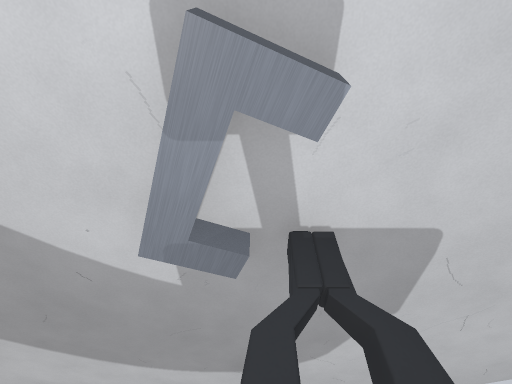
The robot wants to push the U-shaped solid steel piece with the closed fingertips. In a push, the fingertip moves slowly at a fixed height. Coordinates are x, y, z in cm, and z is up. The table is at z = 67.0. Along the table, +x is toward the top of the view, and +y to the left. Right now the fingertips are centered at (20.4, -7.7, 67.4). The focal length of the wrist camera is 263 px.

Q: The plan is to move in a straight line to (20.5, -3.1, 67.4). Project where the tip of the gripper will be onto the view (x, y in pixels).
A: (195, 240)

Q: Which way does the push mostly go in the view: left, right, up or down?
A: left

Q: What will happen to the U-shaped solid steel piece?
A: It slides, and turns clockwise by about 30° (seen from above).

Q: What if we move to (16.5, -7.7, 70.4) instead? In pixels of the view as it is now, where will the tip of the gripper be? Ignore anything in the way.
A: (309, 361)
